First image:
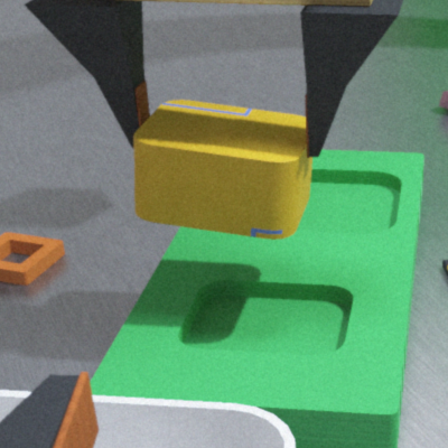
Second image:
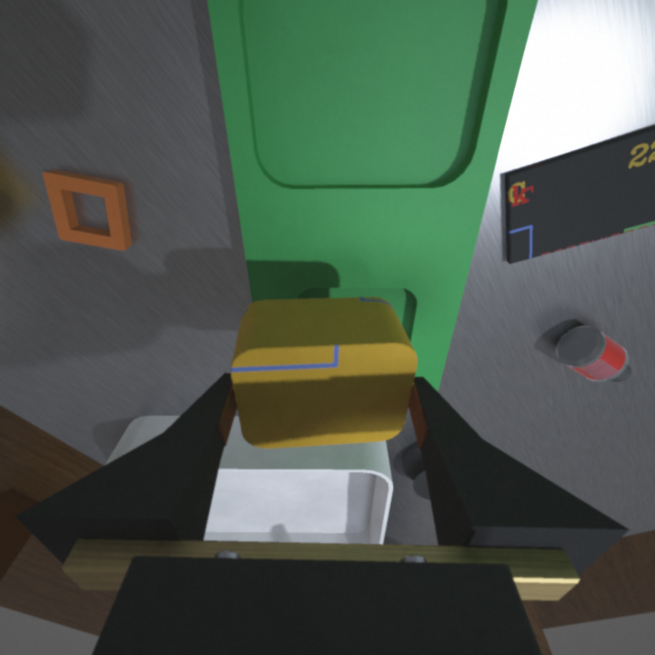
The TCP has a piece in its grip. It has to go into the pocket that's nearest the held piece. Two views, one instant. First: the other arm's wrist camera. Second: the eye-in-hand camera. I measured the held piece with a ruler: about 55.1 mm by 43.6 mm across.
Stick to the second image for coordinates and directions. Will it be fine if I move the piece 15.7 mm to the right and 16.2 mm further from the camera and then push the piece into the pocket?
No. Swing the piece's tail end 5.7 degrees to the left, pivoting on its leading end. Then make that move, and slide it straight in.
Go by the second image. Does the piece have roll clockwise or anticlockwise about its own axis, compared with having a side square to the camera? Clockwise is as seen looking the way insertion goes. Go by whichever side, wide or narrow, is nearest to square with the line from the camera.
Clockwise
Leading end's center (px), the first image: [225, 203]
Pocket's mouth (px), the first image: [268, 315]
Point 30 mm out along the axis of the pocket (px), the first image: [264, 239]
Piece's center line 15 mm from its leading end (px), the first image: [226, 164]
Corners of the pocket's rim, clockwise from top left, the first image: [204, 278], [356, 286], [342, 356], [171, 346]
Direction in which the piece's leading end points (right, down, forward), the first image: [-0.09, 0.88, 0.47]
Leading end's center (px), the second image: [318, 348]
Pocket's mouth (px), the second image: [354, 329]
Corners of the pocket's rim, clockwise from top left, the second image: [294, 287], [420, 287], [406, 364], [299, 364]
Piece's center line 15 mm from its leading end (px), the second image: [322, 374]
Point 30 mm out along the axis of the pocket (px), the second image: [359, 369]
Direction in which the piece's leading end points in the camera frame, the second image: [-0.09, -0.56, 0.82]
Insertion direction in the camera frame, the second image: [0.01, -0.57, 0.82]
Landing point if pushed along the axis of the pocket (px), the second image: [320, 301]
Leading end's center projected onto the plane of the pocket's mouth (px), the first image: [231, 290]
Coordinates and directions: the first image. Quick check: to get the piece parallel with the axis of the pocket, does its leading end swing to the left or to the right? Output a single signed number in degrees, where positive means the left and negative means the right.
-5.7
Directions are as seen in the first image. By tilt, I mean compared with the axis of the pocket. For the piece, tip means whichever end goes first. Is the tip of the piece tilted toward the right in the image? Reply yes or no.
no
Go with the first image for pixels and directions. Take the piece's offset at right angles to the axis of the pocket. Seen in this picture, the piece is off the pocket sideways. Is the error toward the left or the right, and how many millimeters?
Toward the left, 12.5 mm
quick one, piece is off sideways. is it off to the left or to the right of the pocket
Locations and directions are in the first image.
to the left
